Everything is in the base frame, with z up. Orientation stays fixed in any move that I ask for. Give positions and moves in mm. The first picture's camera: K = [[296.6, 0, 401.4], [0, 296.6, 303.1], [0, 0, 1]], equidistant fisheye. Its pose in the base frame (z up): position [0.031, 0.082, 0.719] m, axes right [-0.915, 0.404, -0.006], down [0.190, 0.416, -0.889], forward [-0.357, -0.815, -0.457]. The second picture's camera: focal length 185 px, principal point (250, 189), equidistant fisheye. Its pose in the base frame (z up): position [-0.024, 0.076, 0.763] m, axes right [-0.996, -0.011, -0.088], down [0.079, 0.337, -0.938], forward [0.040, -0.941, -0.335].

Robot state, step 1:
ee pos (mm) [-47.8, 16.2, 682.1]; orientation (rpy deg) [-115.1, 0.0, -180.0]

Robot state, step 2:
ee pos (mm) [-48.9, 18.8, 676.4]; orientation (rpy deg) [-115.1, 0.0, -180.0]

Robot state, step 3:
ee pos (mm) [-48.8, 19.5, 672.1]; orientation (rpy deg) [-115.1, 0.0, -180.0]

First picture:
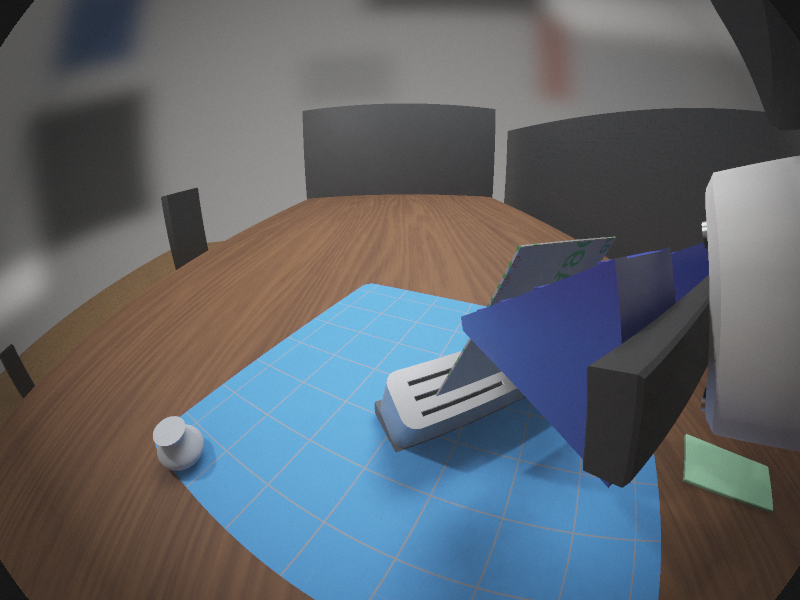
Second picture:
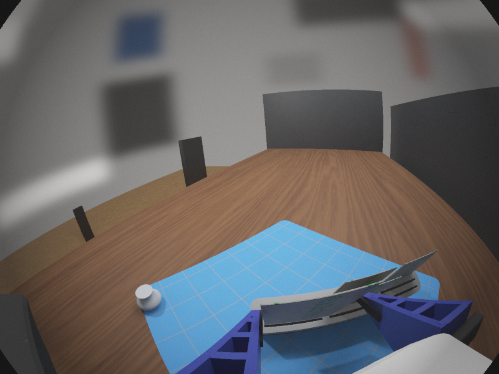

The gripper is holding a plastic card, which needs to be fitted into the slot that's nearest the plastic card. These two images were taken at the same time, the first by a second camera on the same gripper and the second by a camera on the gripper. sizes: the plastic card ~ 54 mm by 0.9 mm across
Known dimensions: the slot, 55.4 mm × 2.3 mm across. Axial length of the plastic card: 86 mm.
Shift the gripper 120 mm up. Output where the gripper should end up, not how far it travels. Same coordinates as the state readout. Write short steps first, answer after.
Now at [-48.8, 19.5, 672.1]
Move by [0.0, 0.0, 120.0]
x: -48.8 + 0.0 = -48.8
y: 19.5 + 0.0 = 19.5
z: 672.1 + 120.0 = 792.1
Answer: [-48.8, 19.5, 792.1]

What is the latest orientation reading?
[-115.1, 0.0, -180.0]
